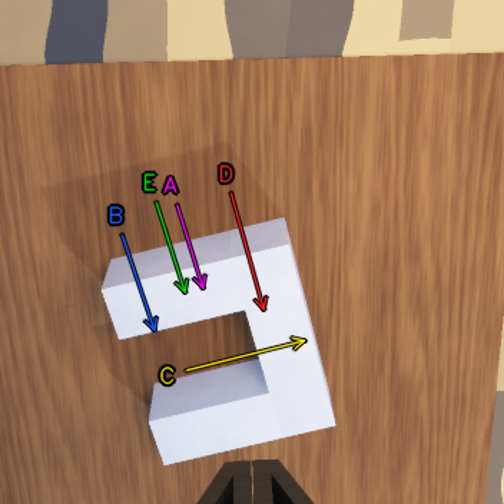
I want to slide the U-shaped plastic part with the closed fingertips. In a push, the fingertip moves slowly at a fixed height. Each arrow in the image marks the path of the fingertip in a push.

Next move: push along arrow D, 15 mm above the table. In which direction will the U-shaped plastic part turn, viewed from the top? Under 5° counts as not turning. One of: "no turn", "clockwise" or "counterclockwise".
clockwise
